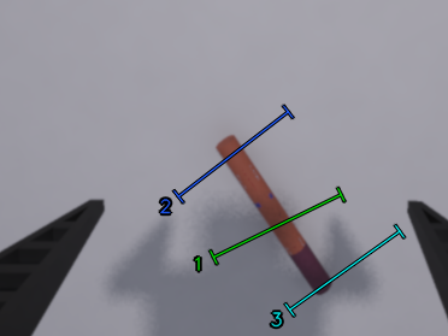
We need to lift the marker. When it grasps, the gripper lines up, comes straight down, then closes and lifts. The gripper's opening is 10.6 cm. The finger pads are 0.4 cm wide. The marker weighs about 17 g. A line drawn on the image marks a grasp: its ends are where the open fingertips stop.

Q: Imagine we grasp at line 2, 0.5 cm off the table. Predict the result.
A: It's held firmly, and lifts cleanly.
